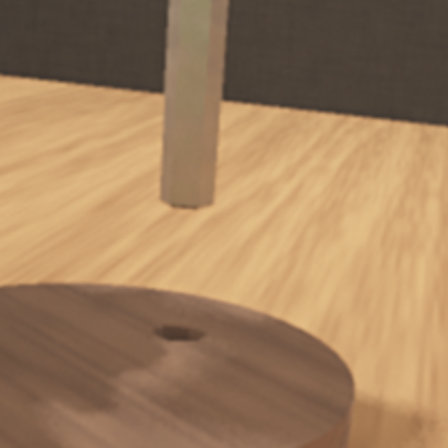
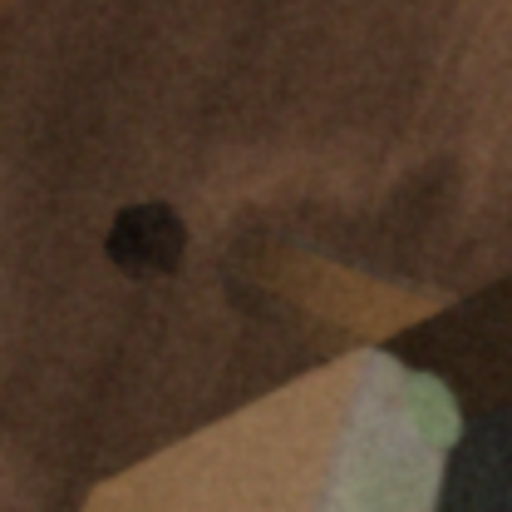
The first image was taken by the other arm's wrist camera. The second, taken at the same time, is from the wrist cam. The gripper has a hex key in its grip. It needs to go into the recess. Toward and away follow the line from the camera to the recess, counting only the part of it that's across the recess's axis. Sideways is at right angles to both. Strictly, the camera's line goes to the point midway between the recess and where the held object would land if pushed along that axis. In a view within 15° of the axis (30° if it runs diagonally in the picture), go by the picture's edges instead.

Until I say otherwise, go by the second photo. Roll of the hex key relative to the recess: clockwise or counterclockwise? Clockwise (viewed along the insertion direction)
clockwise

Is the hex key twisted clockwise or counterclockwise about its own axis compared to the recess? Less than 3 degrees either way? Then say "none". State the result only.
clockwise

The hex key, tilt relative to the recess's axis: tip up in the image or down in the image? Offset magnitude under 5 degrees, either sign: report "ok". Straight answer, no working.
ok

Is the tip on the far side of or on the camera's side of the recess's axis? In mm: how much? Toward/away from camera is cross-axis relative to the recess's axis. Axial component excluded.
far side, 1.9 mm

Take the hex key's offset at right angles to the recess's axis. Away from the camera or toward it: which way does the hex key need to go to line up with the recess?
toward
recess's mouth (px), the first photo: (179, 332)
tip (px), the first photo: (186, 204)
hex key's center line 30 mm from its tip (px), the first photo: (196, 30)
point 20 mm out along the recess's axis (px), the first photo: (186, 229)
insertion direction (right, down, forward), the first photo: [-0.09, 0.94, 0.32]
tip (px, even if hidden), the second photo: (257, 267)
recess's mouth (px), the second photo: (148, 242)
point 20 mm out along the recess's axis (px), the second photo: (214, 270)
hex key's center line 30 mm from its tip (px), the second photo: (388, 326)
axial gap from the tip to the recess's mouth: 25.1 mm
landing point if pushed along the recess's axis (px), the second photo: (170, 232)
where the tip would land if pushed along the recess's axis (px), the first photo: (177, 337)

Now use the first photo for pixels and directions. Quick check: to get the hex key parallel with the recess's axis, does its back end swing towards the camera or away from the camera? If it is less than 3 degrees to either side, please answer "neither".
neither
